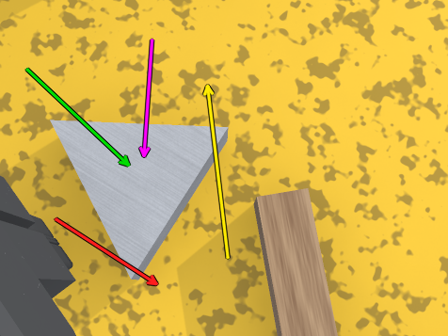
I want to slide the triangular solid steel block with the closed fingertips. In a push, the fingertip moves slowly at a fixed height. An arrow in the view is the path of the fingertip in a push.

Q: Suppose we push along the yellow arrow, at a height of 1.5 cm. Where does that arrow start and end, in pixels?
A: From [227, 257] to [207, 86]

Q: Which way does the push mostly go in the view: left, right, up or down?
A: up

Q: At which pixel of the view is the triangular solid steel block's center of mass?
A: [140, 178]

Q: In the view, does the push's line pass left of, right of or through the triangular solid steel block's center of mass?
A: Right of it

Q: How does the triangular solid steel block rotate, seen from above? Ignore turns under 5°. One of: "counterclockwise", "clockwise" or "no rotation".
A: counterclockwise
